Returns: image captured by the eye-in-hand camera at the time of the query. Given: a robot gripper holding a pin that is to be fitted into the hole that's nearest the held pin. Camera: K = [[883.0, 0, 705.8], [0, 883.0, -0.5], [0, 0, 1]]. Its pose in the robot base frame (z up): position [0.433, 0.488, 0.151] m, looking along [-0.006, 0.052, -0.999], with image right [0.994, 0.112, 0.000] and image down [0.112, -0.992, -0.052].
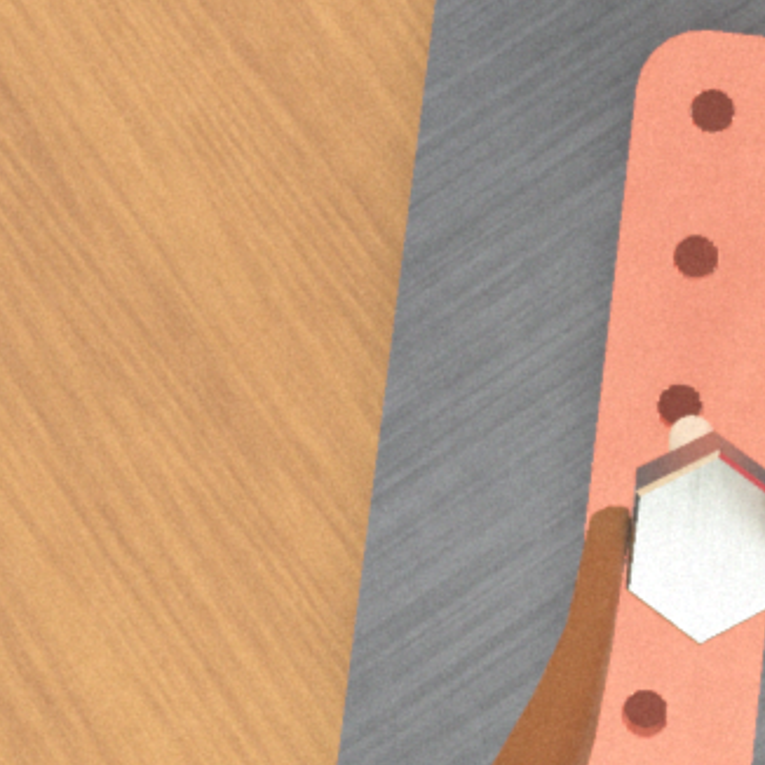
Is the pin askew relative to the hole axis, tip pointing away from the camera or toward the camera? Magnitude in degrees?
away, 5°
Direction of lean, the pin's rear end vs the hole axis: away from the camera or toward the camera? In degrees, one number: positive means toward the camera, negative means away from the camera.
+5
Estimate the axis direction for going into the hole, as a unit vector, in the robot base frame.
[0.00, 0.00, -1.00]
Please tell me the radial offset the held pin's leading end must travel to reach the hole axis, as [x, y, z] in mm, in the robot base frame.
[-2.0, 0.4, 0.0]
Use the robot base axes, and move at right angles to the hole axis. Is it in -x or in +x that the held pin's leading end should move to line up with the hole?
-x
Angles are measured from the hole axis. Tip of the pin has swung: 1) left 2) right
1
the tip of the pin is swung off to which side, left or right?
left
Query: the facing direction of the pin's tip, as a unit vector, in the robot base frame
[-0.06, -0.09, -0.99]
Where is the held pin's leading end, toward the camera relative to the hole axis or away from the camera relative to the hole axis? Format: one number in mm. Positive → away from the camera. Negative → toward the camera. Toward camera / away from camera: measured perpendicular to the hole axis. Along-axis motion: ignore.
+0.5
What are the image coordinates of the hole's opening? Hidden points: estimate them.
(679, 407)
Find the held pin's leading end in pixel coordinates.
(691, 440)
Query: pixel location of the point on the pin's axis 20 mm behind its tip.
(702, 503)
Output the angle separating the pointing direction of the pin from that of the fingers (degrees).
9°
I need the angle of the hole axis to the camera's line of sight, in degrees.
22°
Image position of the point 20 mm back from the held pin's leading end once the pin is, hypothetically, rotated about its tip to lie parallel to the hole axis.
(688, 520)
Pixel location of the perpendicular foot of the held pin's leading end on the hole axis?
(677, 435)
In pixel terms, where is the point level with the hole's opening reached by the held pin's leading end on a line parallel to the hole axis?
(692, 412)
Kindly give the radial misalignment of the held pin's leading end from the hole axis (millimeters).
2.1 mm
